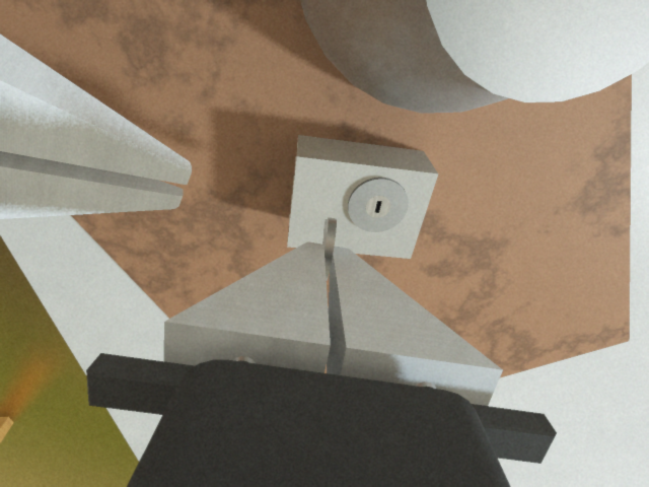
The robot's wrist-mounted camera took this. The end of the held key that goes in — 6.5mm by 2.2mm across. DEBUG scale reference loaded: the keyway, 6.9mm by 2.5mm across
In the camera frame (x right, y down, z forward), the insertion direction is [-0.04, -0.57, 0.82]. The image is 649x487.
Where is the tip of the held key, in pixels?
[327, 221]

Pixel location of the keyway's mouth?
[378, 206]

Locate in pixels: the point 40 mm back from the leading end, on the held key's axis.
[327, 254]

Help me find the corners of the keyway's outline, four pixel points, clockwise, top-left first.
[377, 200], [382, 201], [379, 213], [374, 212]

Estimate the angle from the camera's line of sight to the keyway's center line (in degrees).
31°

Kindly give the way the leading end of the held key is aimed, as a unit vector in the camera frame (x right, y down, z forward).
[0.00, -0.38, 0.93]

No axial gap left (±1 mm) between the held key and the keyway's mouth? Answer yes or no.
No

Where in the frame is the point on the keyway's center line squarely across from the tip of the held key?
[382, 219]

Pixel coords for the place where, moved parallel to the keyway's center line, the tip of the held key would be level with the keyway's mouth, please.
[326, 208]

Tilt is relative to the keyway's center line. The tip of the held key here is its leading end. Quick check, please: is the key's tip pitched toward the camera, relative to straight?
No
